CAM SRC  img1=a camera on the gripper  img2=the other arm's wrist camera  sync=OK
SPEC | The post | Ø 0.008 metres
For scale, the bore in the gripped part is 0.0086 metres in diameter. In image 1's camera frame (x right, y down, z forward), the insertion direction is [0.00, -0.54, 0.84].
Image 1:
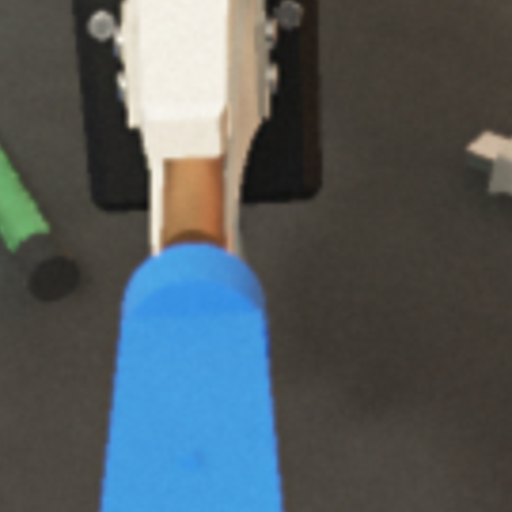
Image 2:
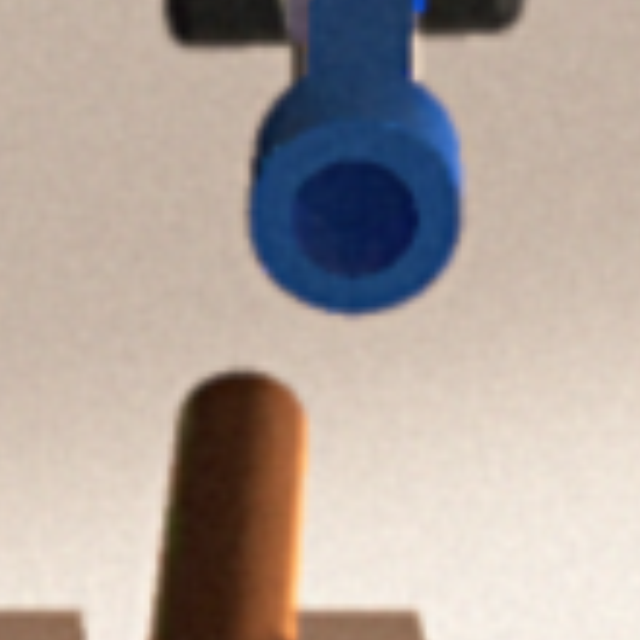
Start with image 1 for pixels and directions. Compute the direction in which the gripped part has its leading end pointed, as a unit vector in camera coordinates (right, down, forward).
[0.00, -0.54, 0.84]
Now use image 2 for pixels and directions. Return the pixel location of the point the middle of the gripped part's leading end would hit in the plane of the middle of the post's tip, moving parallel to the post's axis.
(346, 423)
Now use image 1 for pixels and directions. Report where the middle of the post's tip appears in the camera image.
(193, 262)
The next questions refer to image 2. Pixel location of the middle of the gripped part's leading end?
(354, 219)
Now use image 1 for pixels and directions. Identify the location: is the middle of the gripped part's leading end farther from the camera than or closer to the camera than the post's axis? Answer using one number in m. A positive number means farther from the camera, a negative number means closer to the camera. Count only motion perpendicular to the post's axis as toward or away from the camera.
-0.0063
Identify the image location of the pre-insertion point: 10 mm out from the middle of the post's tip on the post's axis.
(192, 295)
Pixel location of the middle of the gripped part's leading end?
(194, 310)
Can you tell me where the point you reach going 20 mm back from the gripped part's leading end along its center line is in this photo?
(194, 393)
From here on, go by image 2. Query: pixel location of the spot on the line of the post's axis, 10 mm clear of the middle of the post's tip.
(249, 354)
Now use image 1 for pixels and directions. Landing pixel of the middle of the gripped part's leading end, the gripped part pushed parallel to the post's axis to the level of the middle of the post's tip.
(195, 210)
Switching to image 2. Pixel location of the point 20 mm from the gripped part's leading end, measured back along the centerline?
(358, 106)
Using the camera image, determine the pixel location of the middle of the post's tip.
(242, 429)
